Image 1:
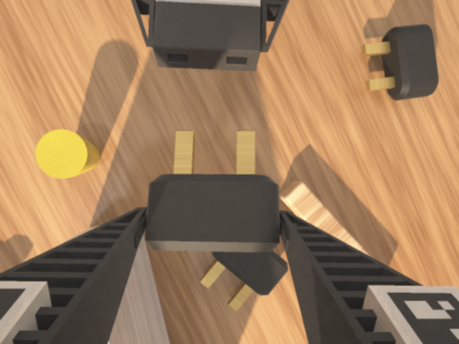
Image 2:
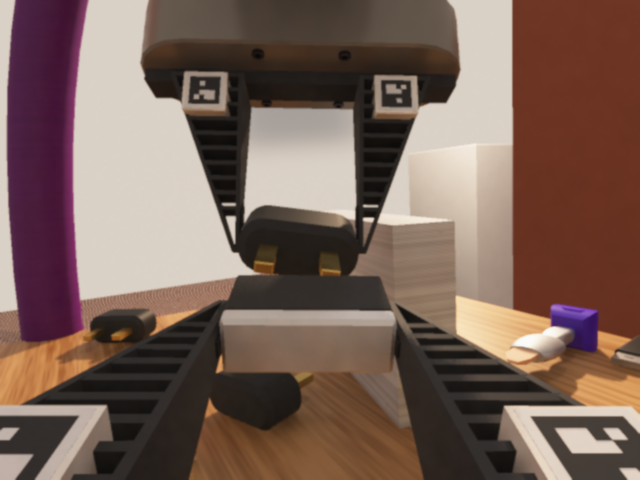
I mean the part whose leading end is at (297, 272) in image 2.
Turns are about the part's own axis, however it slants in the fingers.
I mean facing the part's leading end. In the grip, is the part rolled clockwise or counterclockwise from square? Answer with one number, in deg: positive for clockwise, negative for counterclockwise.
7
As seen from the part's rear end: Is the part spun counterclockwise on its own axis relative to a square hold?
Yes
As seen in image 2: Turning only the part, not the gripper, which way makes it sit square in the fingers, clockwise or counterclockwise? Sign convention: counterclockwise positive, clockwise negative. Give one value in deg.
7
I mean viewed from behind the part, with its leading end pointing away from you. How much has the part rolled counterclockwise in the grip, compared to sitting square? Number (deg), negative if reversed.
7
